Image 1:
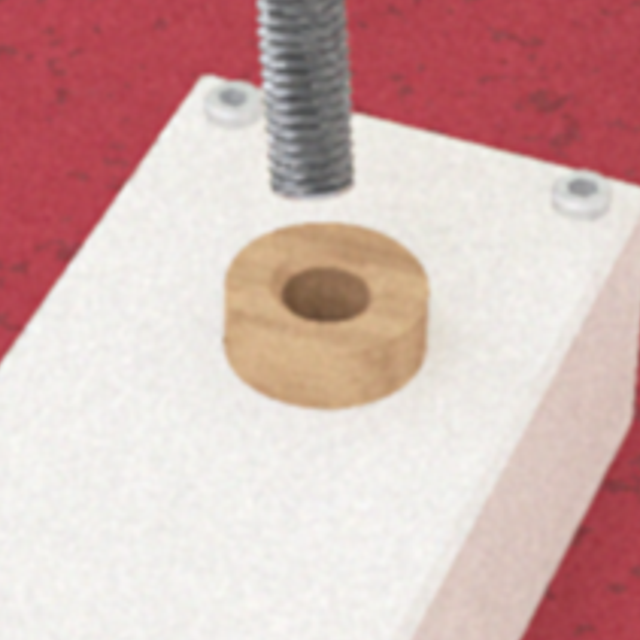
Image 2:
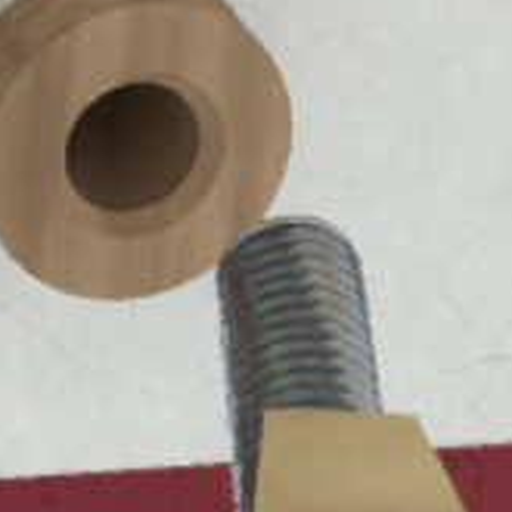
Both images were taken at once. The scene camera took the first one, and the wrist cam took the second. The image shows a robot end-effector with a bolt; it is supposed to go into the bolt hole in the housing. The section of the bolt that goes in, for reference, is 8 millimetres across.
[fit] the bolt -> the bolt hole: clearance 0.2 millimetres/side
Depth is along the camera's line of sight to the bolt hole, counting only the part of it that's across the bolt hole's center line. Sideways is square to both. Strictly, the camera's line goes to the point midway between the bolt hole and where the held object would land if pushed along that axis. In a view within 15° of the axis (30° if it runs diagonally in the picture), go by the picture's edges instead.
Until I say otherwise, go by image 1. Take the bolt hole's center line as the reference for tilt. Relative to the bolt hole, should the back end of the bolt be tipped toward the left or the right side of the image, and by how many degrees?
Toward the right side, 5.0 degrees
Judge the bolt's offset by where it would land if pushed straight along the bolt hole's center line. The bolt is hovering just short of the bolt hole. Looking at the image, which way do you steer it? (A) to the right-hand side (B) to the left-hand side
A
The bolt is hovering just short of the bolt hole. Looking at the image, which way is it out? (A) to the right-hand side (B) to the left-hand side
B
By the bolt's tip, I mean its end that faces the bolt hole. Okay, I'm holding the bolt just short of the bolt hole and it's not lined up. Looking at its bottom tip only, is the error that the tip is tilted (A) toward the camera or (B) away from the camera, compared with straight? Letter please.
A
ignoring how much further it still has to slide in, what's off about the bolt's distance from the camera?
it's too close
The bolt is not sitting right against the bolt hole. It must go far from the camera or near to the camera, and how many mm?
Far from the camera, by 3.7 mm.
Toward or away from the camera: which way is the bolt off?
Toward the camera
